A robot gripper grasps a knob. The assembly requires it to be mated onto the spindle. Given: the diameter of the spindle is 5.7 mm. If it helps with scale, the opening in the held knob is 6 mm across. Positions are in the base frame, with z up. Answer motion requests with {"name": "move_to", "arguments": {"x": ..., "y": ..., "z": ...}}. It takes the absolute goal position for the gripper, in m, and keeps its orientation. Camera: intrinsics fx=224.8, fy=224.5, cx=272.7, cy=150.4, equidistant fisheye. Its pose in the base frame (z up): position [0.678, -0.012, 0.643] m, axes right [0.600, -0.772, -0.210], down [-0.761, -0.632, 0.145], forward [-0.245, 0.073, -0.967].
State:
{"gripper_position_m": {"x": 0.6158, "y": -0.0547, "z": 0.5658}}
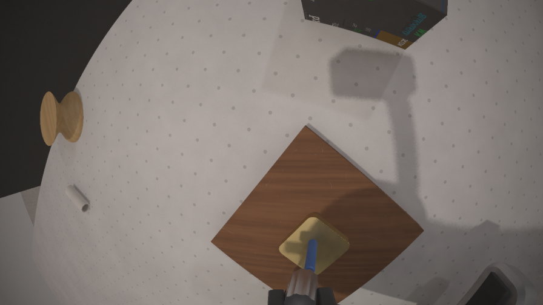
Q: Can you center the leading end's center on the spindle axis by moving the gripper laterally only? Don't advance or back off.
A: {"name": "move_to", "arguments": {"x": 0.6170, "y": -0.0563, "z": 0.5658}}
